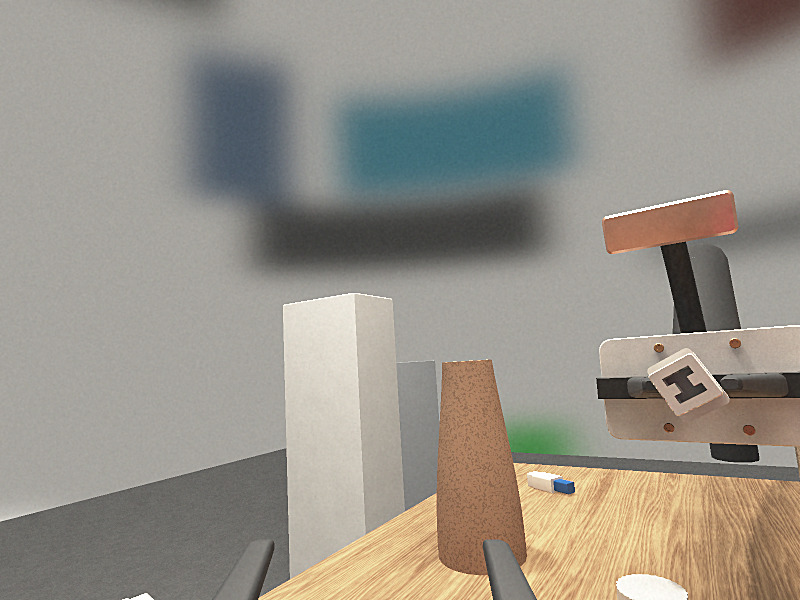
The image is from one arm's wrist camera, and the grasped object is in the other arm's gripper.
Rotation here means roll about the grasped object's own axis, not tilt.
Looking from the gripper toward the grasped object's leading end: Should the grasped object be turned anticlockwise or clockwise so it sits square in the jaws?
anticlockwise
